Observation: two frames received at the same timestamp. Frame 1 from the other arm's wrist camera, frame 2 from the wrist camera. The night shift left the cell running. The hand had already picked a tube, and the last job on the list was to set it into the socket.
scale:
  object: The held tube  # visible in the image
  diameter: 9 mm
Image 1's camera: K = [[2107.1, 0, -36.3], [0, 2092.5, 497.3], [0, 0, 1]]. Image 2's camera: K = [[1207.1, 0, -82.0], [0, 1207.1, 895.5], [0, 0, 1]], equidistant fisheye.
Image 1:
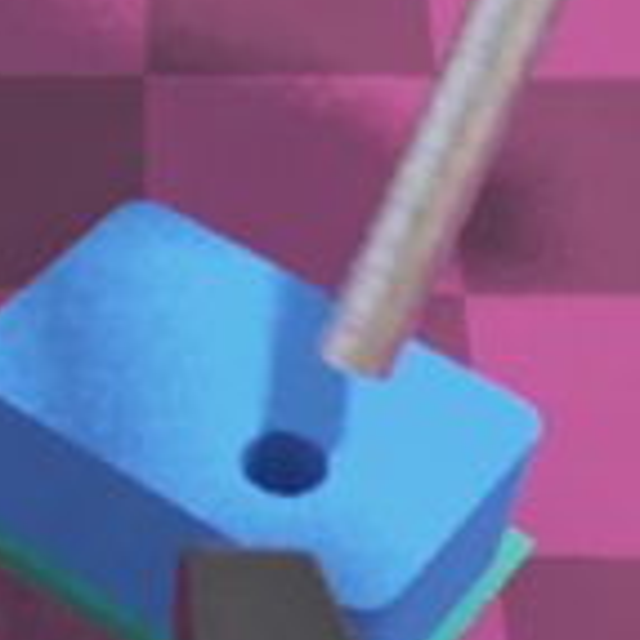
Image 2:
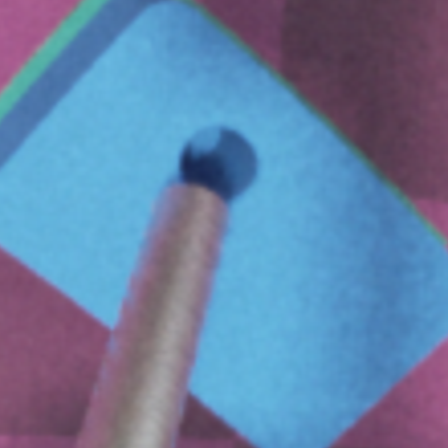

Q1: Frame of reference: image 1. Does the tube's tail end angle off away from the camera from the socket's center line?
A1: Yes
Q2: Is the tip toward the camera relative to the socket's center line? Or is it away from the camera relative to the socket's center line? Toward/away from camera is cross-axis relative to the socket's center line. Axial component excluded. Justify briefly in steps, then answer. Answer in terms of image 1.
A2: Image 1: tip at (353, 362), socket at (284, 461)
Image 2: tip at (191, 214), socket at (219, 165)
Let g be the gap along the axis, d the offset away from image 1's camera, and s the offset to the right in image 1
s ≈ 5.1 mm
In image 1 it looks 12.0 mm out along the axis: 0.67 g + 0.75 d - 0.01 s = 12.0
In image 2 it looks -6.4 mm across the axis (right is positive): -0.86 d - 0.52 s = -6.4
Solving: g = 13.1 mm, d = 4.4 mm
So: Away
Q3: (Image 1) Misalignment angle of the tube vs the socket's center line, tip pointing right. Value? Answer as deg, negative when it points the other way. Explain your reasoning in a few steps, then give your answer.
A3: Tip at (353, 362)
30 mm back along its center line: (469, 106)
If it were straight, that would be at (401, 152)
The difference has a component of 60.6 px right
At about 10.12 px/mm, that's 60.6 / 10.12 = 6.0 mm
Its tail end leans asin(6.0 / 30) = 12° that way, so its tip points left
So: -12
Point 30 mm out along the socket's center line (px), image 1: (322, 269)
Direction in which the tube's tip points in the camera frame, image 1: [-0.33, 0.86, 0.39]
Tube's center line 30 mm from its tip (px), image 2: (138, 401)
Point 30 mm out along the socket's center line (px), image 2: (283, 236)
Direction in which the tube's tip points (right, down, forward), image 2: [0.30, -0.92, 0.25]
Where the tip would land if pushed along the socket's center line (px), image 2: (169, 185)
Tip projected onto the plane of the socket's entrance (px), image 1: (335, 442)
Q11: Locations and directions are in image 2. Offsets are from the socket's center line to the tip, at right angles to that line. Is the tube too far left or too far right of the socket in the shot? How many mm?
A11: Left, 5.9 mm
